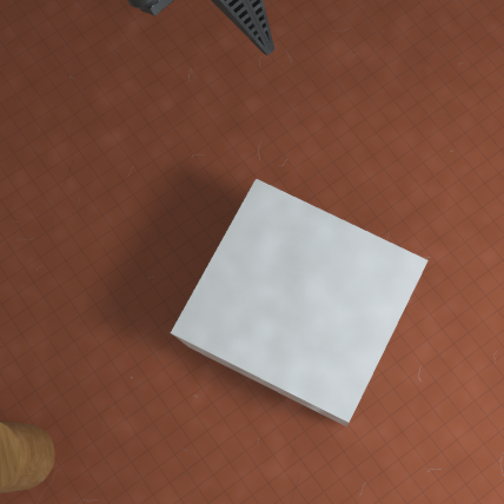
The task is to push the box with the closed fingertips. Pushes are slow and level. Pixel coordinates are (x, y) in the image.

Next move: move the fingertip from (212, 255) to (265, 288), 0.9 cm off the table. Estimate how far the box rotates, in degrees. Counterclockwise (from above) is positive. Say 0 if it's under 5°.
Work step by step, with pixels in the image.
In the image, it goes mostly right.
The center of mass is at (302, 306). Projected to the push's height, it's at (303, 313).
The push's line passes through the center of mass.
Pushing right, through the center of mass, slides it with almost no turn.
Answer: 0
